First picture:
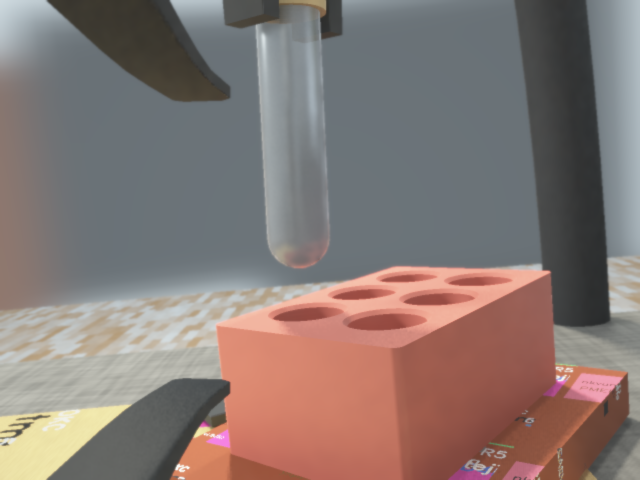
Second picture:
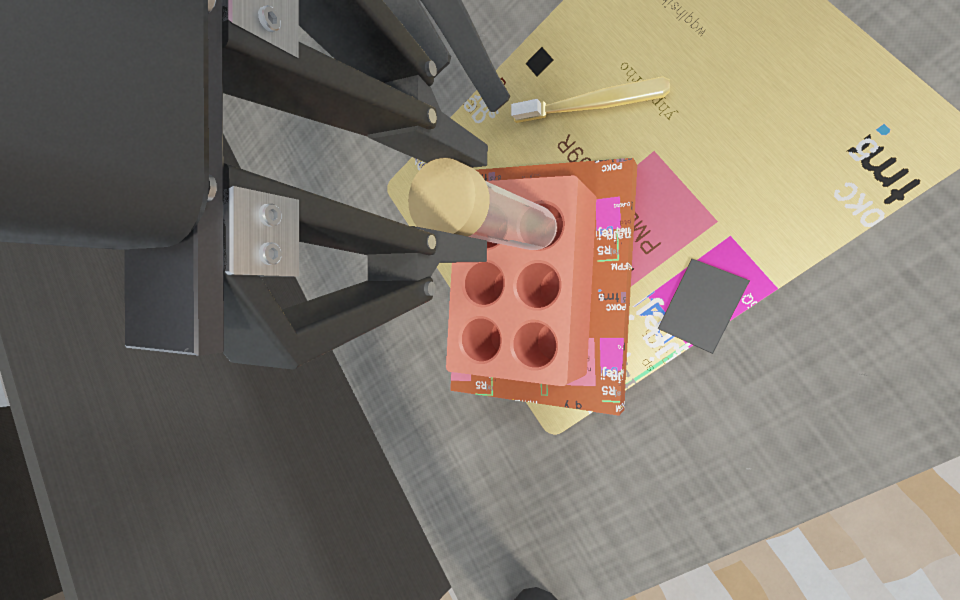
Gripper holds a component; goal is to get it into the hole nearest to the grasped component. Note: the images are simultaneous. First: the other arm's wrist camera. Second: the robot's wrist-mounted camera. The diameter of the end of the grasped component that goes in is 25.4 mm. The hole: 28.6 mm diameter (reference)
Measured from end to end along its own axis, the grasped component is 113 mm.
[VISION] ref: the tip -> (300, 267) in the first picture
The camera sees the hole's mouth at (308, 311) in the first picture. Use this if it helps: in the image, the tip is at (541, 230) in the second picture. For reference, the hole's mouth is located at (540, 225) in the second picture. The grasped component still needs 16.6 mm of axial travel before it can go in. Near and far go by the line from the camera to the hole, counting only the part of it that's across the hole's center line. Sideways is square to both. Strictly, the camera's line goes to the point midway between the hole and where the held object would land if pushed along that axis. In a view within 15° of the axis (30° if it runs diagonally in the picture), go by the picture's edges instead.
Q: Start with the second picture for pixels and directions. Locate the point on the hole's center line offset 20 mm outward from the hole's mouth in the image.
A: (529, 220)
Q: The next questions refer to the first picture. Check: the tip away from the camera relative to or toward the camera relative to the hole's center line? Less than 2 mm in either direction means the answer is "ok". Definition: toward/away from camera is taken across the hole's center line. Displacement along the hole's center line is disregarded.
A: away
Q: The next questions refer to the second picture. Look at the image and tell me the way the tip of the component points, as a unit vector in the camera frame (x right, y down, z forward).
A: [0.46, -0.02, 0.89]
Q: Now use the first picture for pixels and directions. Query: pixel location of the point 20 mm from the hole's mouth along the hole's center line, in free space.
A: (303, 261)
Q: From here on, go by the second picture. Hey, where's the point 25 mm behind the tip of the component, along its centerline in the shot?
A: (525, 225)
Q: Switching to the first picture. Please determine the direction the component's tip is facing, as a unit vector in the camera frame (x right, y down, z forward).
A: [0.05, 0.99, 0.09]
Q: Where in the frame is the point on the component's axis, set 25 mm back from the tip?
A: (297, 206)
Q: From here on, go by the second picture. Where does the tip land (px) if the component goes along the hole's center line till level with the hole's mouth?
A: (550, 234)
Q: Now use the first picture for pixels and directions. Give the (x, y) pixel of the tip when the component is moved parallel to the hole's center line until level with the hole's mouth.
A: (304, 307)
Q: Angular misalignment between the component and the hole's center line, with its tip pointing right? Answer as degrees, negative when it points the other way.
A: -3
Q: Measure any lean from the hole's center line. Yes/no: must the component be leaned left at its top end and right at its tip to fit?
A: yes
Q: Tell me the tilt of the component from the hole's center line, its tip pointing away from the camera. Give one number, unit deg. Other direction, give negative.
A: -1
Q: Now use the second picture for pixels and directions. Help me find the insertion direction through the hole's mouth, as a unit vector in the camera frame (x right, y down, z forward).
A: [0.43, 0.02, 0.90]
